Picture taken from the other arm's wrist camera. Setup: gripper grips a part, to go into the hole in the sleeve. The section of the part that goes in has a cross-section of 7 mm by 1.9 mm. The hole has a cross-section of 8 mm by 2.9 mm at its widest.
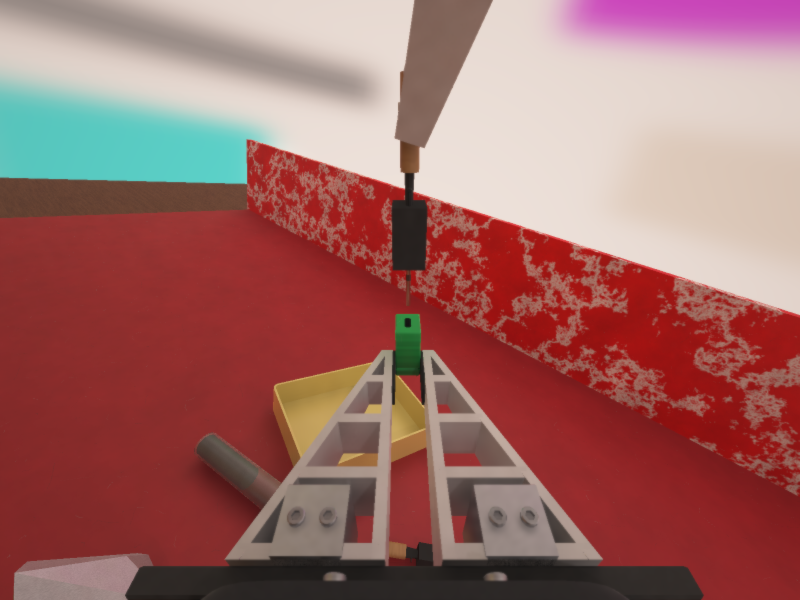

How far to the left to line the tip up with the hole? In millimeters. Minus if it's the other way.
0.0

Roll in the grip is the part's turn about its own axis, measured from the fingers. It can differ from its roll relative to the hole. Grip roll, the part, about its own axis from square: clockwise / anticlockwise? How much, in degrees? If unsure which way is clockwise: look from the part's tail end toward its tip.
Unclear from this view: somewhere between 15° clockwise and 13° anticlockwise. I'd look again from closer, or from another side.

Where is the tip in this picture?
(408, 302)

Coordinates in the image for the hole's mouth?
(407, 322)

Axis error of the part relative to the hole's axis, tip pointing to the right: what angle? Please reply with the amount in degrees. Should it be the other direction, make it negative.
0

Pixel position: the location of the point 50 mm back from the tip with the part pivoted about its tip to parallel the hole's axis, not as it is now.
(409, 178)

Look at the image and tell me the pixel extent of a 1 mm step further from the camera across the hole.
1.2

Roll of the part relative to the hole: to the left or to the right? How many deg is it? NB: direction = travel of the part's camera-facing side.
Can't tell exactly from this view: somewhere between 22° left and 6° right. A closer look or another angle would help.

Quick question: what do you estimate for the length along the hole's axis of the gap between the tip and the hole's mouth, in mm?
10.2 mm

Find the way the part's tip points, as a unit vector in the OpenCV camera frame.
[0.00, 0.89, 0.46]

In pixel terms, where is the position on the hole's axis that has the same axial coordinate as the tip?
(408, 302)

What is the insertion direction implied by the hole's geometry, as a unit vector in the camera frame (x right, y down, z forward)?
[0.00, 0.89, 0.46]

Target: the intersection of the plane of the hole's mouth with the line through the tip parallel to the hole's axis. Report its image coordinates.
(407, 322)

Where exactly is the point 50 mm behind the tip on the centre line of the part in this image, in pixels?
(409, 178)
